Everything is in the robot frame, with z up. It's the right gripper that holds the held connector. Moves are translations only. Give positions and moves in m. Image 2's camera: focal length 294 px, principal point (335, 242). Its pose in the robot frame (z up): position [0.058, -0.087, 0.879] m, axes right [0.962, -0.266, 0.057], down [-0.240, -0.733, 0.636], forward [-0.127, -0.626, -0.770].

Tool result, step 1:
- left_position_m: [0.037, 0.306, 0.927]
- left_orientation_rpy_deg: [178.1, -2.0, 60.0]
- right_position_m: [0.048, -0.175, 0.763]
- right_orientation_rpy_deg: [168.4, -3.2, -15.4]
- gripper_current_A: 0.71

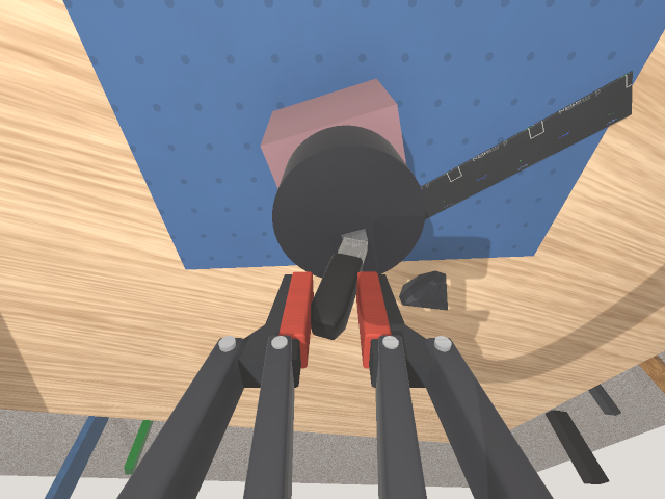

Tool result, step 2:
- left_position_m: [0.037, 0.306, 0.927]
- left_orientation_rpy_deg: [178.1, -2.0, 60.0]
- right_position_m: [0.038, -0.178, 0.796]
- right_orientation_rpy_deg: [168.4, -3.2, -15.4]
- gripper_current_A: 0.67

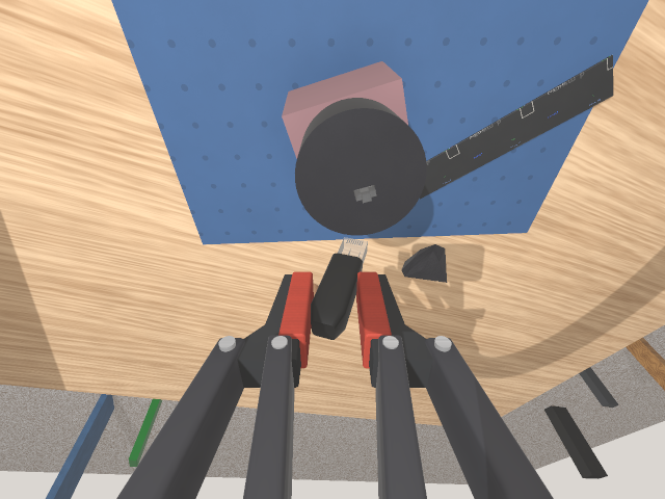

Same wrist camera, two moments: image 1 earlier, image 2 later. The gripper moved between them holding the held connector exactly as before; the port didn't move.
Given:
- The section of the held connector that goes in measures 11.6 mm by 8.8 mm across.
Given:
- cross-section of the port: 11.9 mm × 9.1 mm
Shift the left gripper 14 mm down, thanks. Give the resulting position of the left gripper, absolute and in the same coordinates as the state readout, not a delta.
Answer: [0.037, 0.306, 0.913]

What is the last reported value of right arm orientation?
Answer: [168.4, -3.2, -15.4]
